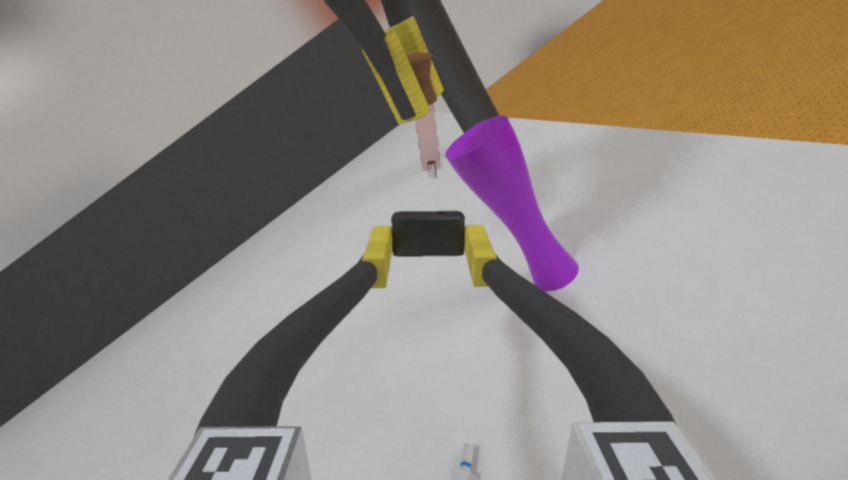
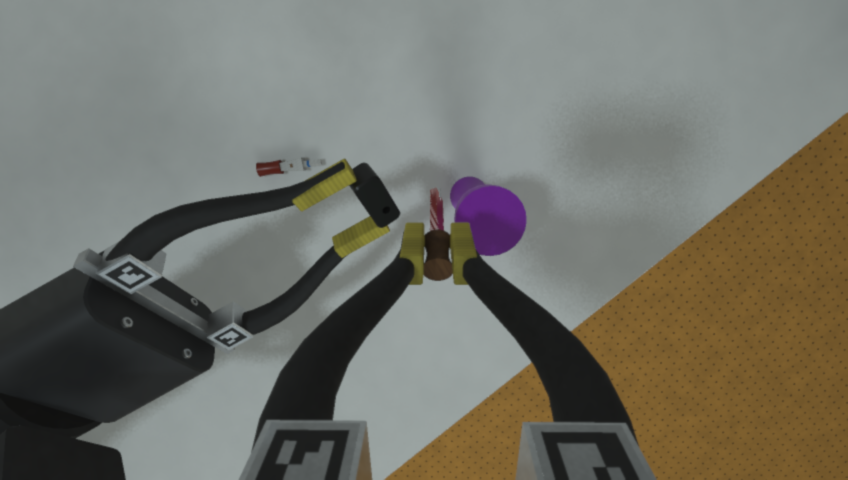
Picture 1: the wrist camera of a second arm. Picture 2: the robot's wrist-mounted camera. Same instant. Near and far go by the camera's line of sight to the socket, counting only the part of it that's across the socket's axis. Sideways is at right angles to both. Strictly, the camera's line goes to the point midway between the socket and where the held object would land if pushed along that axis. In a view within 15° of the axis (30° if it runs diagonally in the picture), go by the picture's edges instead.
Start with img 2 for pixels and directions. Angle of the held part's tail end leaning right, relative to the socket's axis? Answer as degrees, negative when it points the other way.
-25
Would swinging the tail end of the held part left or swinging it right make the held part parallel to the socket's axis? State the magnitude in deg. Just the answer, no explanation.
right, 25 degrees
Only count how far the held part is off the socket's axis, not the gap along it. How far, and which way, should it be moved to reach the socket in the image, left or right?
24.7 mm left
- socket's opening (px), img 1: (441, 212)
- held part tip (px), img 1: (433, 176)
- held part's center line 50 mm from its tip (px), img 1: (417, 64)
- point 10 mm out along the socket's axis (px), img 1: (441, 188)
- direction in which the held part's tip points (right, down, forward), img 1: [0.13, 0.74, 0.66]
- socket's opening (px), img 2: (386, 210)
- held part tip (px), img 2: (436, 189)
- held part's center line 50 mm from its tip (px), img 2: (437, 265)
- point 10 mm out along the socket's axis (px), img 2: (394, 220)
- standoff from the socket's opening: 11.9 mm
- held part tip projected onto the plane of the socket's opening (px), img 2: (425, 178)
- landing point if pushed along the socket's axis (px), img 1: (433, 202)
